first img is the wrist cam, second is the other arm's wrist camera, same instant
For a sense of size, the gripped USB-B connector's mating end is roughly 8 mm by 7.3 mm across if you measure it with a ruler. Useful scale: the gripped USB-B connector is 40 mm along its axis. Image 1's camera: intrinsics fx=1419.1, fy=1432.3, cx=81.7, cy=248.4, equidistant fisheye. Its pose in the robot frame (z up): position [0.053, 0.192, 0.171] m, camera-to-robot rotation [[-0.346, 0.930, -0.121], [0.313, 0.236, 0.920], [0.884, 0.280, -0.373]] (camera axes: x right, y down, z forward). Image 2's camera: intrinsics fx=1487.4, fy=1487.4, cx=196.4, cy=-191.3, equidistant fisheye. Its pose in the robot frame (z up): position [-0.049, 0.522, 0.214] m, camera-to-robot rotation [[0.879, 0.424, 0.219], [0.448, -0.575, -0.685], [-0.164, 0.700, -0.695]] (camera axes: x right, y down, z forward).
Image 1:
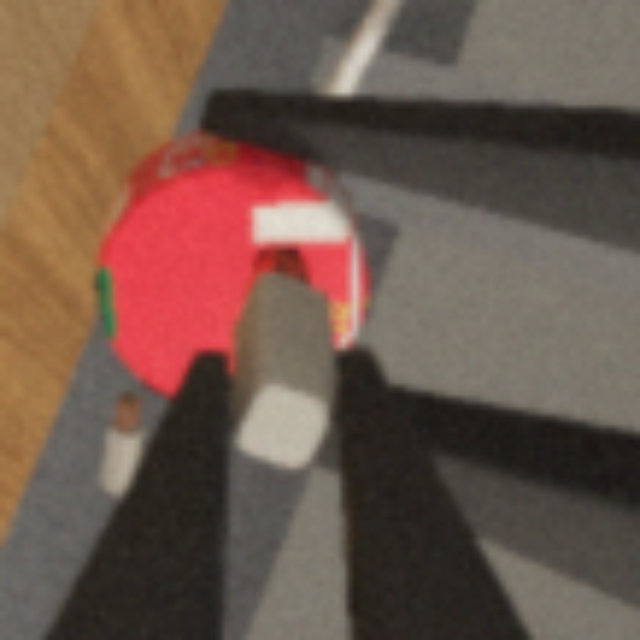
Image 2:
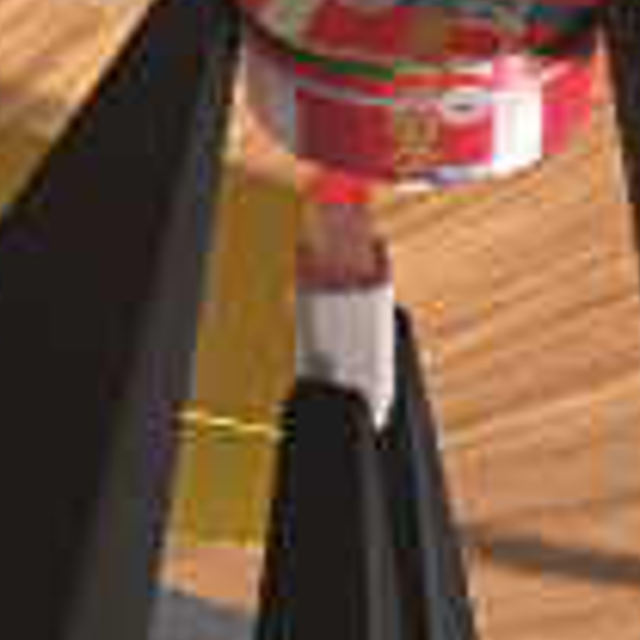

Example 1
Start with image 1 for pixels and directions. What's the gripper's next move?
Turn the gripped USB-B connector 24° counterclockwise, as seen from its rear end. Shift the gripped USB-B connector 4.5 mm farther from the camera. Then slide it straight in.
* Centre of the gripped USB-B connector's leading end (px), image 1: (280, 276)
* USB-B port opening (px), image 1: (279, 270)
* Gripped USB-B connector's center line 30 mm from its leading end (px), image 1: (283, 385)
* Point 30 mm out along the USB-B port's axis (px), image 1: (281, 371)
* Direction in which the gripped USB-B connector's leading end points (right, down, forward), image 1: [0.11, -0.43, 0.90]
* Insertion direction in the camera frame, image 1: [0.11, -0.43, 0.90]
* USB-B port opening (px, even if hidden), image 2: (373, 115)
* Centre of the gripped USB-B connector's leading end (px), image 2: (338, 185)
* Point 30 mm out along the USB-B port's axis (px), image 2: (376, 306)
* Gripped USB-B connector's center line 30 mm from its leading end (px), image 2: (344, 362)
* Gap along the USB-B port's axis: 11.1 mm
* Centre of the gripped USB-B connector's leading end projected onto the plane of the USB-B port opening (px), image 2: (335, 110)
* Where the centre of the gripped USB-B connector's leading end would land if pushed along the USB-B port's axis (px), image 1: (279, 242)
